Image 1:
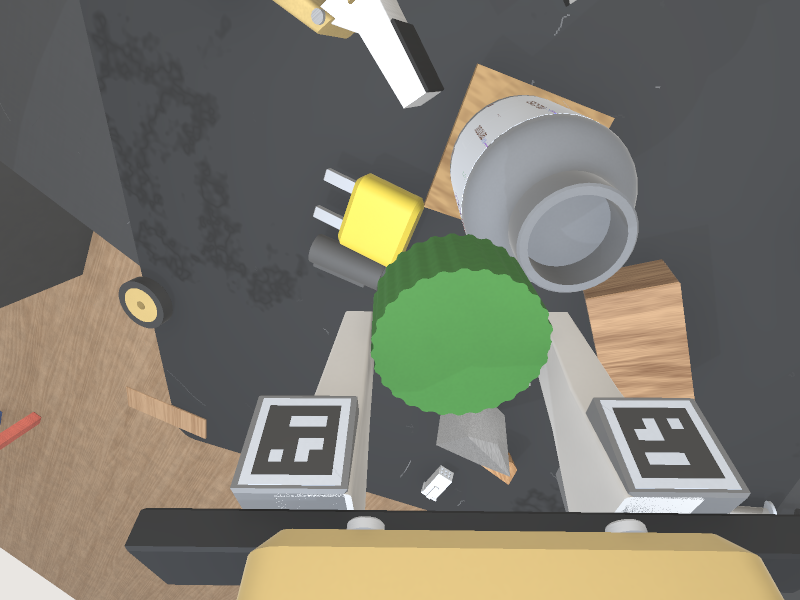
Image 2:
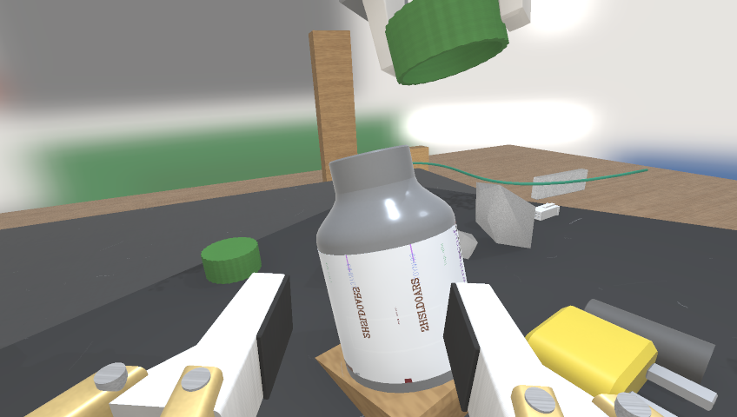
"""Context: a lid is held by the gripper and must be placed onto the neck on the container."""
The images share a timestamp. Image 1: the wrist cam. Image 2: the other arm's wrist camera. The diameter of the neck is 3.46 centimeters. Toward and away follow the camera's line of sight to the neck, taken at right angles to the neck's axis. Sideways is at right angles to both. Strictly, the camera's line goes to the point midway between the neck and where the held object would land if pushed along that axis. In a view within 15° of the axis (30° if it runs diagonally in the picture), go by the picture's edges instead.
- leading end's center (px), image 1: [450, 306]
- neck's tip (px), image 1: [577, 242]
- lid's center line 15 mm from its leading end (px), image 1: [459, 341]
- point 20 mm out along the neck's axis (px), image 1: [603, 275]
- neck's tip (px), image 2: [368, 153]
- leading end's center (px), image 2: [450, 64]
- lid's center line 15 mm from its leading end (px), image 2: [440, 22]
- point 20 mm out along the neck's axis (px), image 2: [358, 106]
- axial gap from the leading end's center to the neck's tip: 0.0239 m
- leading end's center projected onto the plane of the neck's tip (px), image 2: [462, 131]
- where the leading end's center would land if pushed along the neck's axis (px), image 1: [444, 264]
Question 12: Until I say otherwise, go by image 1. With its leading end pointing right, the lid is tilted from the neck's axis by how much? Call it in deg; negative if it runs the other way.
-3
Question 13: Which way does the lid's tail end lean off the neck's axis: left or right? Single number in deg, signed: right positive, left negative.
3
